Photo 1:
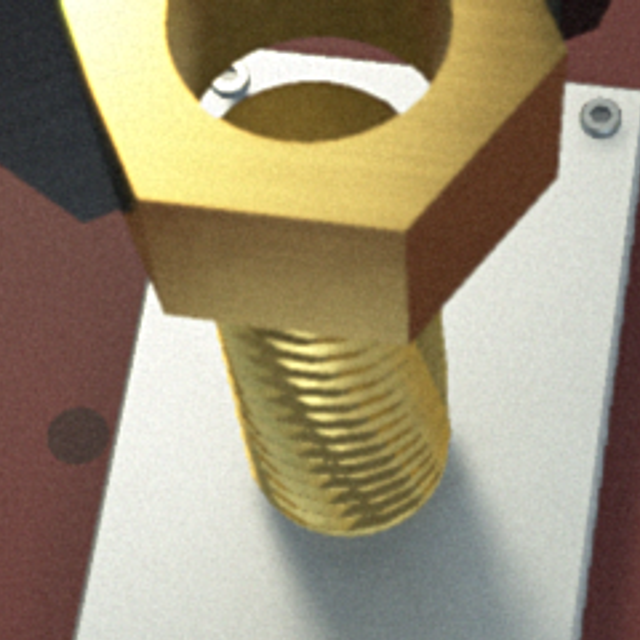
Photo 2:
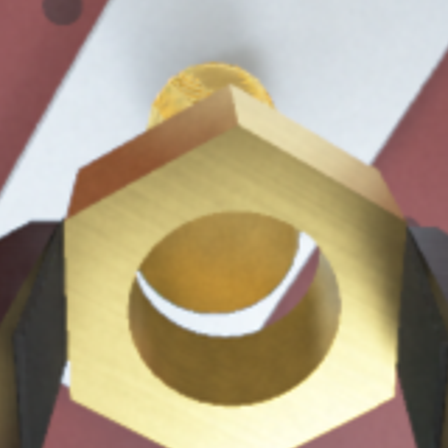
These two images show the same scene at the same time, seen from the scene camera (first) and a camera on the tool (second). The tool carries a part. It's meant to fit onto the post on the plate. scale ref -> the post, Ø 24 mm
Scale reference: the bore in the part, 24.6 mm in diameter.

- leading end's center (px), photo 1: [320, 149]
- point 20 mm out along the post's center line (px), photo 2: [214, 298]
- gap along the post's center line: 4.3 mm
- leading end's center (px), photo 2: [226, 249]
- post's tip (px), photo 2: [214, 239]
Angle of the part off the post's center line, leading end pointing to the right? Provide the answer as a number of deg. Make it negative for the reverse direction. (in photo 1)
-1.7
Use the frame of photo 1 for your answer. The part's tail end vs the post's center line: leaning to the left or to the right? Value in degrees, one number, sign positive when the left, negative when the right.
-1.7
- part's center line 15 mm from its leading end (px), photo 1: [311, 55]
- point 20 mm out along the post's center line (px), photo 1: [288, 61]
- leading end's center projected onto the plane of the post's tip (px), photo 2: [226, 238]
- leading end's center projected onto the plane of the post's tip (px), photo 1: [323, 174]
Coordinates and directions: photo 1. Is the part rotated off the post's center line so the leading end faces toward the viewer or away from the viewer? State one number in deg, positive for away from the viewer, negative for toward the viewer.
-0.7
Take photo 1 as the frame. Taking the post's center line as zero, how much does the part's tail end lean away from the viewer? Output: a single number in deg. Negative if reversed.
0.7
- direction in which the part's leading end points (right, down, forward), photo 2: [-0.07, -0.37, 0.93]
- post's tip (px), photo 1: [307, 181]
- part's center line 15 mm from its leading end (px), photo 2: [232, 294]
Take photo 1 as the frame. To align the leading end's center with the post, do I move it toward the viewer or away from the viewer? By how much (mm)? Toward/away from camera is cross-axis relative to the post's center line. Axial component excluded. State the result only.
0.5 mm toward
